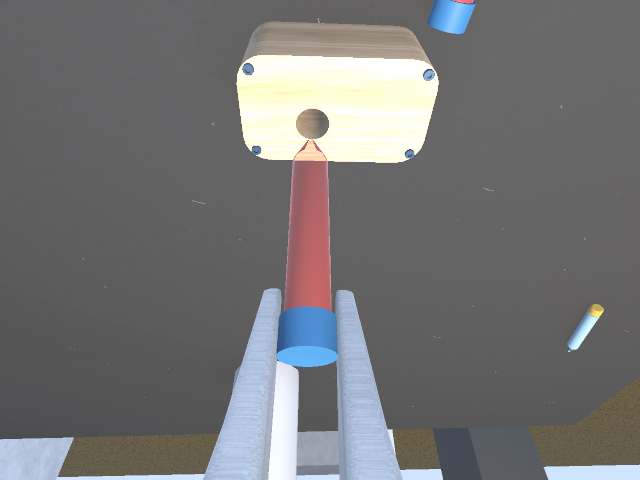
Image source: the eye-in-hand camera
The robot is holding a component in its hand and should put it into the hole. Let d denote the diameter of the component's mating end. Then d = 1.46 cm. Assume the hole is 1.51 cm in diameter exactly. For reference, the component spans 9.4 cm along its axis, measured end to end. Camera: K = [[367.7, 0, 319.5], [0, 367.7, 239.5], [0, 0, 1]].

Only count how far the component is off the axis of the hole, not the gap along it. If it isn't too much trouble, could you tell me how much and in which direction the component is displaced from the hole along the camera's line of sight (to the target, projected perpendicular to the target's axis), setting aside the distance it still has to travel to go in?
2.9 mm away from the camera

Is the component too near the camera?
No

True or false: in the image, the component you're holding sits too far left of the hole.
True

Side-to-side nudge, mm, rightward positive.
0.7 mm

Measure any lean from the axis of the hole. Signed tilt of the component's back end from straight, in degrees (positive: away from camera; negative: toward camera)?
+8°

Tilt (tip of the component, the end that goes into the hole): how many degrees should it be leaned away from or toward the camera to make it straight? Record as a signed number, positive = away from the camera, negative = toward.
8°

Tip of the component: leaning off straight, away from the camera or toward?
Toward
